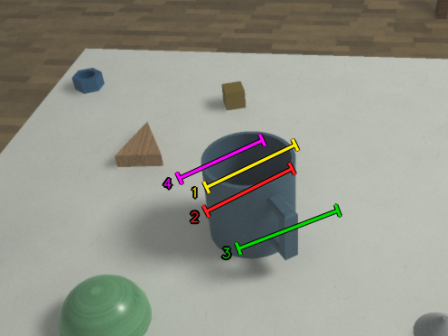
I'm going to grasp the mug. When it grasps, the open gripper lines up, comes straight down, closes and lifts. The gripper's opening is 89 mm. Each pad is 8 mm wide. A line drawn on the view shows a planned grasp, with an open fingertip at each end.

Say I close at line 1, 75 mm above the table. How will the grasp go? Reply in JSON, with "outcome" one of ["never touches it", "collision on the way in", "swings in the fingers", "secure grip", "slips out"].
{"outcome": "secure grip"}
